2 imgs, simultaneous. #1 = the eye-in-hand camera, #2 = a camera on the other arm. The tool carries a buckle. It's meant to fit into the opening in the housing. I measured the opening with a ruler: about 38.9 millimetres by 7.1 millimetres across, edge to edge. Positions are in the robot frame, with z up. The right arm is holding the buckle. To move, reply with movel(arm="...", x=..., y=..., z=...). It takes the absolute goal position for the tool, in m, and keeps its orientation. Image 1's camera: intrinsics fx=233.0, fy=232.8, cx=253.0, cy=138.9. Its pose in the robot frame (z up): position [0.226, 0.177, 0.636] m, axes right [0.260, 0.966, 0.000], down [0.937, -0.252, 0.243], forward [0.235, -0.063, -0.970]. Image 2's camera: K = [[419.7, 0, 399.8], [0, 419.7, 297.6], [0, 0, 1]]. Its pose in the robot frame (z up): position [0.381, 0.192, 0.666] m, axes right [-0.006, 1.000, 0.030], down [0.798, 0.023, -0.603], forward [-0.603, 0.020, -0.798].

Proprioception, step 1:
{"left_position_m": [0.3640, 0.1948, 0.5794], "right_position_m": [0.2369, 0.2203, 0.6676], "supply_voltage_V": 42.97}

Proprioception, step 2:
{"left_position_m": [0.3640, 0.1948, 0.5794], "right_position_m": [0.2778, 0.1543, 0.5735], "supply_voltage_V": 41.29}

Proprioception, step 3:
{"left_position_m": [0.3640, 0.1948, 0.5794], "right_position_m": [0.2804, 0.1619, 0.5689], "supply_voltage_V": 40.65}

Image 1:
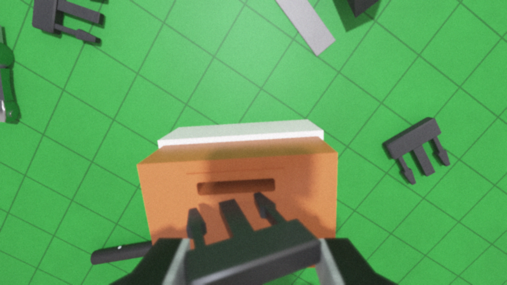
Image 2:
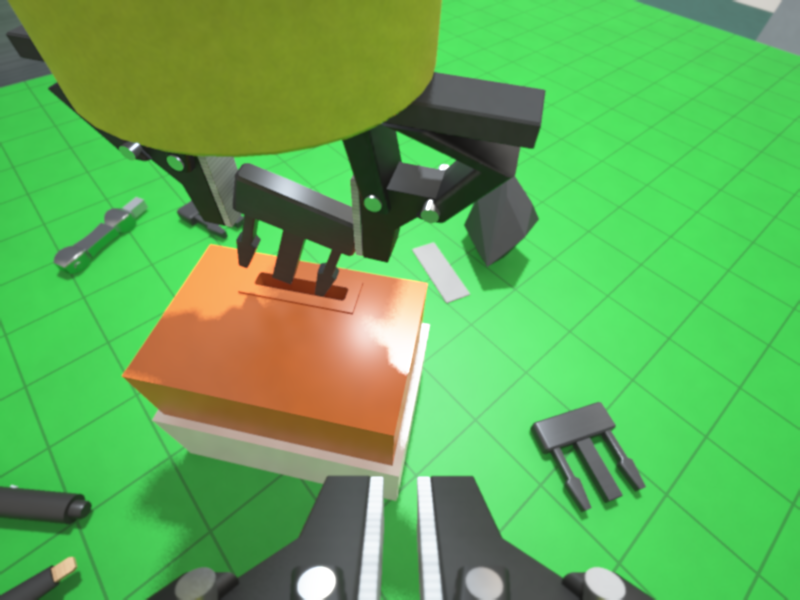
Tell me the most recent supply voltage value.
40.65 V
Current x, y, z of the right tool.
[0.2804, 0.1619, 0.5689]
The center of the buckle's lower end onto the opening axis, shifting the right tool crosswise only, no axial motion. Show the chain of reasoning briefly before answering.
Now at [0.2804, 0.1619, 0.5689]
Move by [-0.0034, 0.0046, 0.0000]
x: 0.2804 - 0.0034 = 0.2770
y: 0.1619 + 0.0046 = 0.1665
z: 0.5689 + 0.0000 = 0.5689
Answer: movel(arm="right", x=0.2770, y=0.1665, z=0.5689)
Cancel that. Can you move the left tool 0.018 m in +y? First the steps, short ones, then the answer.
Now at [0.3640, 0.1948, 0.5794]
Move by [0.0000, 0.0180, 0.0000]
x: 0.3640 + 0.0000 = 0.3640
y: 0.1948 + 0.0180 = 0.2128
z: 0.5794 + 0.0000 = 0.5794
Answer: movel(arm="left", x=0.3640, y=0.2128, z=0.5794)
